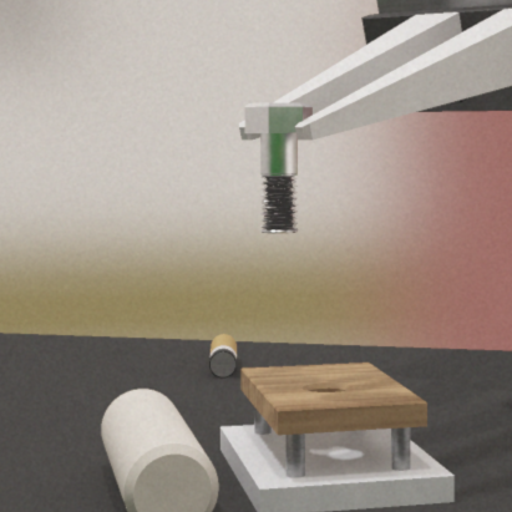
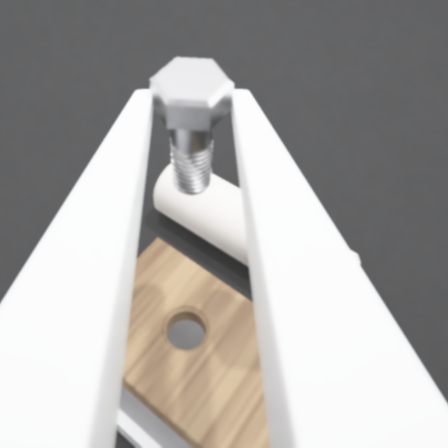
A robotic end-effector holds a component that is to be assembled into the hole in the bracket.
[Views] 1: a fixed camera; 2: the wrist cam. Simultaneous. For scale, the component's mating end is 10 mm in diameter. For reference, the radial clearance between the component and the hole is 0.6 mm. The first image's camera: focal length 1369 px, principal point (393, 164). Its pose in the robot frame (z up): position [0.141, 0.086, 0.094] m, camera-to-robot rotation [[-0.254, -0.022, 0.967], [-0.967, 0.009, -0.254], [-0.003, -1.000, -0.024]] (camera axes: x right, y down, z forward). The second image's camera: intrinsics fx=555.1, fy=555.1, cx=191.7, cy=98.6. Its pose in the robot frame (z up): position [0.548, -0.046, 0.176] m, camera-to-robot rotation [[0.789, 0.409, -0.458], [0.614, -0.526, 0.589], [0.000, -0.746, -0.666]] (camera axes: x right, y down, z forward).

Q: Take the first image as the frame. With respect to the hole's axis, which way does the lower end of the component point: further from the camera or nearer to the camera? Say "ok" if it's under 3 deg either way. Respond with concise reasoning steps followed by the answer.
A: If it were straight, the component would be seen about 86° from end-on
It's seen about 86° from end-on
Its upper end leans 86 - 86 = 0°
Answer: ok

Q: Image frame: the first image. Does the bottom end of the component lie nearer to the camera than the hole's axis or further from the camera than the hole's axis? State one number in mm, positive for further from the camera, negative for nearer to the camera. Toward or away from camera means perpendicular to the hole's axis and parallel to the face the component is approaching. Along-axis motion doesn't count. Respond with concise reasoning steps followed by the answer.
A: The first image: lower end at (279, 232), hole at (327, 387)
The second image: lower end at (191, 181), hole at (185, 328)
Let g be the gap along the axis, d the offset away from the first image's camera, and s the offset to the right in the first image
s ≈ -12.5 mm
In the first image it looks 40.0 mm out along the axis: 0.98 g + 0.18 d = 40.0
In the second image it looks 34.0 mm out along the axis: 0.44 g - 0.69 d - 0.58 s = 34.0
Solving: g = 42.9 mm, d = -11.4 mm
Answer: -11.4
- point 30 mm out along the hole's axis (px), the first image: (326, 276)
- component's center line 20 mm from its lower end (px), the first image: (279, 155)
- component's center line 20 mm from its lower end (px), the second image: (191, 123)
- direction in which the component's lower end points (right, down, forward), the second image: [0.00, 0.75, 0.67]
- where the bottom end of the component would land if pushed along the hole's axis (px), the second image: (191, 273)
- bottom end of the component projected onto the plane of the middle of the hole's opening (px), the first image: (280, 396)

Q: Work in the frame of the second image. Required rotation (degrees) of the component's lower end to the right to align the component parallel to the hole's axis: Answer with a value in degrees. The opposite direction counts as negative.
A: 0
